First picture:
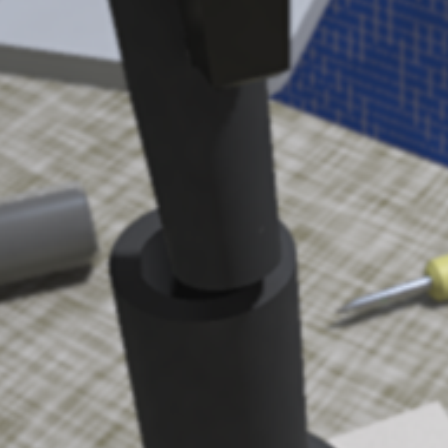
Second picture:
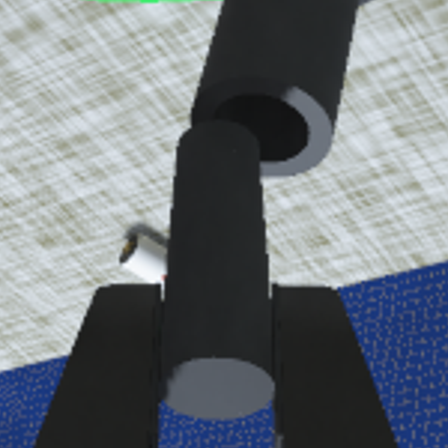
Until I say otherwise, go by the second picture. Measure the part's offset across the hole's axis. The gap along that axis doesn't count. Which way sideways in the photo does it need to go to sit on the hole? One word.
right
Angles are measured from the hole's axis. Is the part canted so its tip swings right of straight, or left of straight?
Left
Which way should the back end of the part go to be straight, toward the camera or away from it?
Away from the camera, by 2°.
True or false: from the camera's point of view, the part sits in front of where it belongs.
False
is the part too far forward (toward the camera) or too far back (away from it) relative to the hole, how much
too far back, 2 mm
